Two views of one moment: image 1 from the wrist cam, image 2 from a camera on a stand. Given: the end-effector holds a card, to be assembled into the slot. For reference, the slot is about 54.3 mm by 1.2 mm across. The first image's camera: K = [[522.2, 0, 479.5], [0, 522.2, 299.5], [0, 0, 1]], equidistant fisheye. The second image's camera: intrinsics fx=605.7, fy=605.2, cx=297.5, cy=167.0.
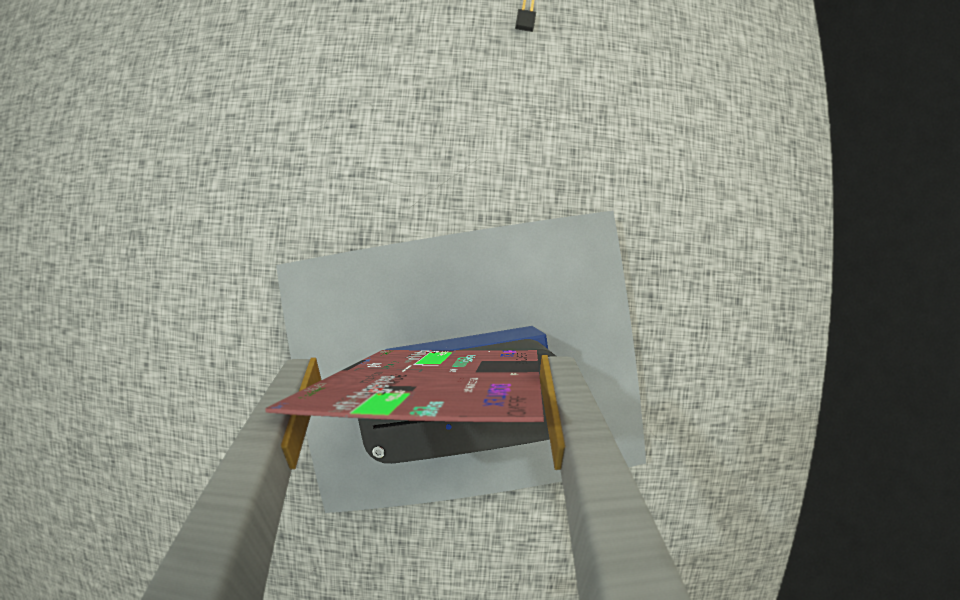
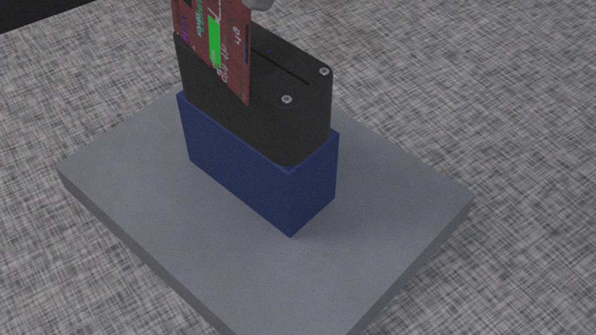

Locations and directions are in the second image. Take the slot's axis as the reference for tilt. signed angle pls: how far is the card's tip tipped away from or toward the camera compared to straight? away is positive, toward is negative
+5.0°

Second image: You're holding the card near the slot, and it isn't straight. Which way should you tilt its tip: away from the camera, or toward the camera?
toward

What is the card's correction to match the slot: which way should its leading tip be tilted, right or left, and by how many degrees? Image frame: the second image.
Right, 4.4 degrees

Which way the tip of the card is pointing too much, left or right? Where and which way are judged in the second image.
It points too much to the left.

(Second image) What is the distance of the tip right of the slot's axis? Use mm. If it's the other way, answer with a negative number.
-23.0

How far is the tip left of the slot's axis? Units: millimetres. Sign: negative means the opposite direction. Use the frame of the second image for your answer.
+23.0

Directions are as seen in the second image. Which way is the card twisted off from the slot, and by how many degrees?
Clockwise, 8.3°

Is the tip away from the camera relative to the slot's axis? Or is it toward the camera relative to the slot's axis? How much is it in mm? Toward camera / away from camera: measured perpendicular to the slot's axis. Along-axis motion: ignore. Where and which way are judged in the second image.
8.8 mm toward

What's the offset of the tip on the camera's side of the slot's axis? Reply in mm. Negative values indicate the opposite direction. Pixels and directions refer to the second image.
+8.8

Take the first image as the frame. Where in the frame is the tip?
x=457, y=351

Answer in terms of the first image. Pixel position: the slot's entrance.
x=446, y=416

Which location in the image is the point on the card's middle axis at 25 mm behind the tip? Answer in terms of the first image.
x=446, y=363

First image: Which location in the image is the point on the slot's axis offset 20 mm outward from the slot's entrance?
x=444, y=432

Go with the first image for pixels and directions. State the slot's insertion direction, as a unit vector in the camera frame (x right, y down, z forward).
[-0.02, -0.02, 1.00]

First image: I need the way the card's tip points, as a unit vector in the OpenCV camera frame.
[0.09, -0.04, 0.99]

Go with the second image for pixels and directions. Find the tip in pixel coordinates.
x=209, y=65

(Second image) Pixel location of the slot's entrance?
x=263, y=56

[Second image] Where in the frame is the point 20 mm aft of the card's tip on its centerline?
x=207, y=28

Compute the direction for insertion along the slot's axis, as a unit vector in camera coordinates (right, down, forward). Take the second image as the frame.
[0.00, 0.65, 0.76]

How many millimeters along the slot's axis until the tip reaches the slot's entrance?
4.7 mm

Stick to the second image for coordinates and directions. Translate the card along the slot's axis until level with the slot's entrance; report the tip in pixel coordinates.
x=210, y=74

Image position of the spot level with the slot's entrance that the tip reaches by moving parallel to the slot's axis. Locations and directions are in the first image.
x=458, y=350

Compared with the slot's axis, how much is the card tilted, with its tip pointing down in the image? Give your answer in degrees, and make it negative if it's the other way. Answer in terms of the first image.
-1.2
